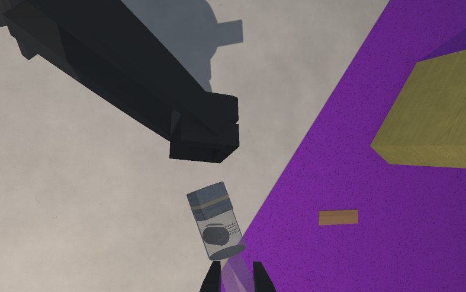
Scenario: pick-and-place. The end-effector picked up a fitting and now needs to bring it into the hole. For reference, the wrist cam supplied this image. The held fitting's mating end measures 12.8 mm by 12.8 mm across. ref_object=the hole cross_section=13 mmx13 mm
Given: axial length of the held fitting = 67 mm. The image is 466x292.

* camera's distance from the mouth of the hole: 13.9 cm
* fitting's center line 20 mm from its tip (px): (220, 234)
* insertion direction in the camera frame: [0.01, -0.93, 0.37]
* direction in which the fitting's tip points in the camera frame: [-0.34, -0.93, 0.13]
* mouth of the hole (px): (202, 152)
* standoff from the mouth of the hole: 14.6 mm
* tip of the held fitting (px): (204, 187)
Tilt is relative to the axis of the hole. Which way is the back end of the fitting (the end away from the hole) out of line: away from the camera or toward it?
Away from the camera
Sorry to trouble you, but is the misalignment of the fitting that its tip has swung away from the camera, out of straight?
No
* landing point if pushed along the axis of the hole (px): (204, 154)
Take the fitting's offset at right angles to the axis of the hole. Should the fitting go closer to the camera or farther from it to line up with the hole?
Closer
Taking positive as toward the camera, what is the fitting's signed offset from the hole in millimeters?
-2.5 mm
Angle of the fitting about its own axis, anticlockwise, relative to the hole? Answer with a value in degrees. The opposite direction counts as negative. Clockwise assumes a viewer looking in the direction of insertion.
-2
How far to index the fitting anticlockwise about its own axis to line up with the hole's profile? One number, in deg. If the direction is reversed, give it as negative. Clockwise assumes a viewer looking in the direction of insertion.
2
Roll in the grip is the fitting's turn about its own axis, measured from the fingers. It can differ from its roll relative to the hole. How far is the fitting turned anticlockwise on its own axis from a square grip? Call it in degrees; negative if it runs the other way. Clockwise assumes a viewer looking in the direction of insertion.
-26
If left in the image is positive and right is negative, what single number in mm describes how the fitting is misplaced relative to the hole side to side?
-0.9 mm
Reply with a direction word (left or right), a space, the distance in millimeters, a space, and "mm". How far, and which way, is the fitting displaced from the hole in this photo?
right 0.9 mm
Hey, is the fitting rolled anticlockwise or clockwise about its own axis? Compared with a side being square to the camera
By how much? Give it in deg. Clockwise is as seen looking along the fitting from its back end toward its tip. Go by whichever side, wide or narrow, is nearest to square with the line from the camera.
21 deg clockwise
